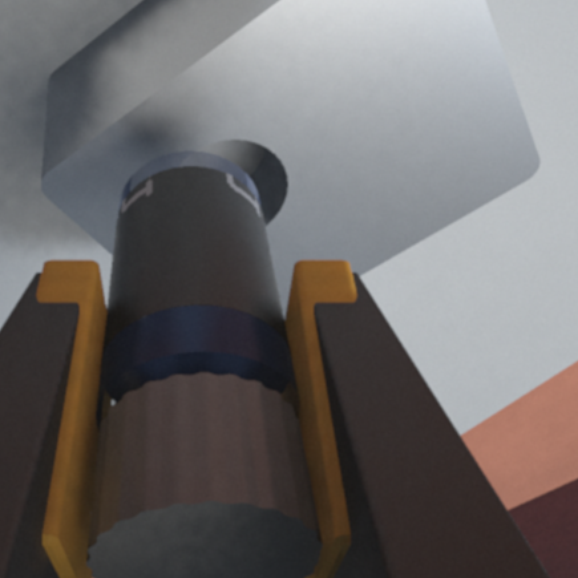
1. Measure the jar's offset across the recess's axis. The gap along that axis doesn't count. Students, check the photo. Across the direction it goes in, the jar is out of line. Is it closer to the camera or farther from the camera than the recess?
Closer
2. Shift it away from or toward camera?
Away
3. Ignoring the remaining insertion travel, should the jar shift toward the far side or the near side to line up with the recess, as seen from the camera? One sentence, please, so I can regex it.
It should shift toward the far side.
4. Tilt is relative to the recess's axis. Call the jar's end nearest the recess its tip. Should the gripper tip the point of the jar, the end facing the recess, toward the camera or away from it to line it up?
Toward the camera
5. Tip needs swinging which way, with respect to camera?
Toward the camera.
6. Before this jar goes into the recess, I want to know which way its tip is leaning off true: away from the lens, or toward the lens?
Away from the lens
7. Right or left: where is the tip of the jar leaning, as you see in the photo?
right
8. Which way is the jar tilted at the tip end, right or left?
Right
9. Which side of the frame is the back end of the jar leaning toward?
Left
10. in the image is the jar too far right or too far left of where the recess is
too far left
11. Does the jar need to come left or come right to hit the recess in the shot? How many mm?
Right, 6.5 mm
